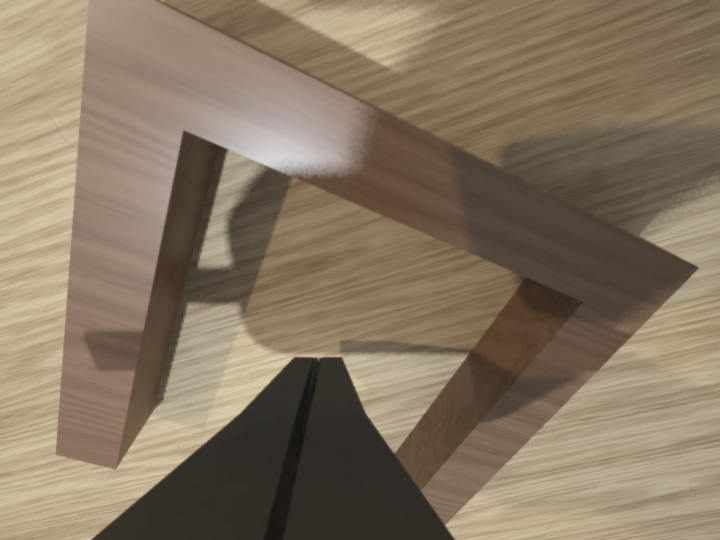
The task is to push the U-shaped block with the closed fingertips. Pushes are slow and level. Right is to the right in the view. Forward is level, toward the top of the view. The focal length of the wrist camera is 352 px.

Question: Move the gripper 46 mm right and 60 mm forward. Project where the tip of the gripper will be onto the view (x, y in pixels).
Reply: (564, 103)

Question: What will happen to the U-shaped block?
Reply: It slides along with almost no turn.

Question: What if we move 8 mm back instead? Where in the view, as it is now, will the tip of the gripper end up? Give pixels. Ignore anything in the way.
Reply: (320, 390)

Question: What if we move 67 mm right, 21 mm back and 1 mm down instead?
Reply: (562, 421)
